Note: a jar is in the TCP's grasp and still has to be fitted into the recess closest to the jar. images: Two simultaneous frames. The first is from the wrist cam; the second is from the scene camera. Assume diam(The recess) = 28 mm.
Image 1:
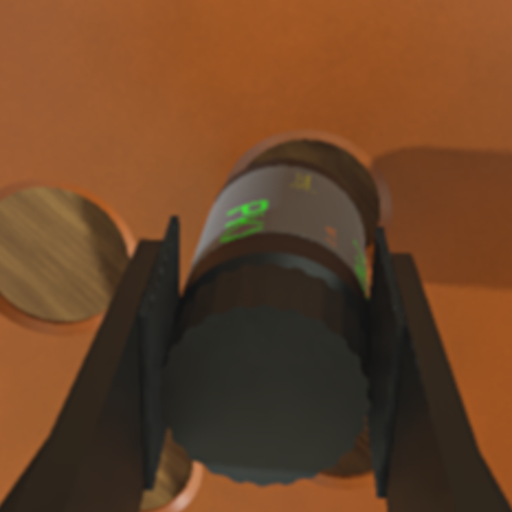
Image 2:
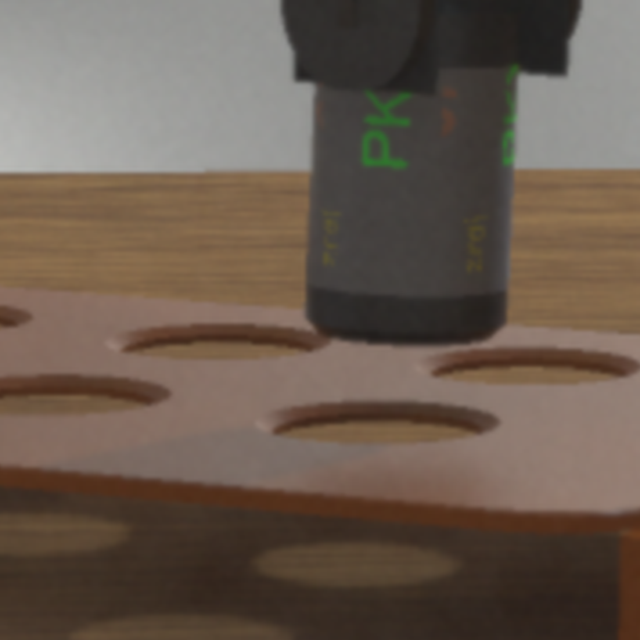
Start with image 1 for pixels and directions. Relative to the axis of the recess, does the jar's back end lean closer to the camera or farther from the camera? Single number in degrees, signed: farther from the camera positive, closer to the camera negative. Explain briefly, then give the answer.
If it were straight, the jar would be seen about 21° from end-on
It's seen about 21° from end-on
Its back end leans 21 - 21 = 0°
Final answer: 0

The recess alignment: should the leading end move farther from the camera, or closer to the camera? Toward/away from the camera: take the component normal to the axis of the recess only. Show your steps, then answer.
Image 1: leading end at (286, 229), recess at (306, 215)
Image 2: leading end at (405, 334), recess at (378, 421)
Let g be the gap along the axis, d the offset away from image 1's camera, and s the offset to the right in image 1
s ≈ -3.5 mm
In image 1 it looks 2.4 mm out along the axis: 0.35 g + 0.94 d + 0.03 s = 2.4
In image 2 it looks 11.3 mm out along the axis: 0.98 g + 0.1 d - 0.14 s = 11.3
Solving: g = 11.2 mm, d = -1.5 mm
Final answer: farther

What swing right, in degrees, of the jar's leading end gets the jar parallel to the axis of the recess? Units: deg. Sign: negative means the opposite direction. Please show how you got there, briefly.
Leading end at (286, 229)
50 mm back along its center line: (267, 371)
If it were straight, that would be at (283, 373)
The difference has a component of 15.9 px left
At about 7.97 px/mm, that's 15.9 / 7.97 = 2.0 mm
Its back end leans asin(2.0 / 50) = 2° that way, so its leading end points right
Final answer: -2
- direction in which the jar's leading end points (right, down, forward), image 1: [-0.01, -0.48, 0.88]
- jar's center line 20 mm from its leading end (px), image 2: (412, 182)
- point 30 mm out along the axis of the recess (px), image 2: (382, 192)
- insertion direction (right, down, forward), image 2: [-0.02, 1.00, 0.01]
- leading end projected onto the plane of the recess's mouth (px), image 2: (403, 419)
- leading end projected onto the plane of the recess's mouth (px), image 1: (287, 207)
